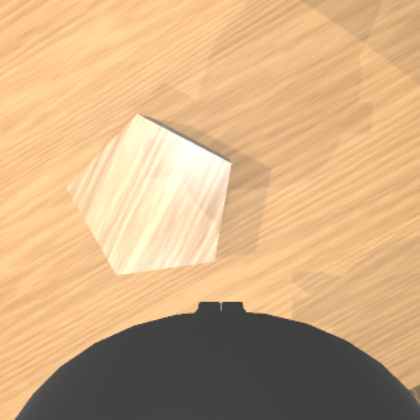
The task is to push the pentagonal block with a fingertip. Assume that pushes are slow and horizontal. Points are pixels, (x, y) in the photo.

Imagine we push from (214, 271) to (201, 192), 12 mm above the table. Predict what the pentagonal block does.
It slides, and turns counterclockwise by about 15° (seen from above).
